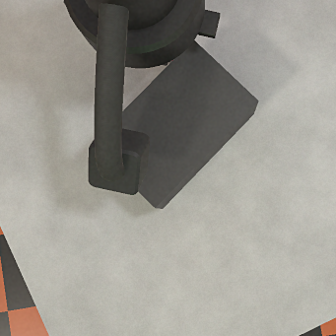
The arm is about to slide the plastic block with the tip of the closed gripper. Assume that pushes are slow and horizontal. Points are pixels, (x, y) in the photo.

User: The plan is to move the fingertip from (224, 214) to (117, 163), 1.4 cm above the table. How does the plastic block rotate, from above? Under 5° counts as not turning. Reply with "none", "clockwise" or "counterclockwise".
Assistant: clockwise
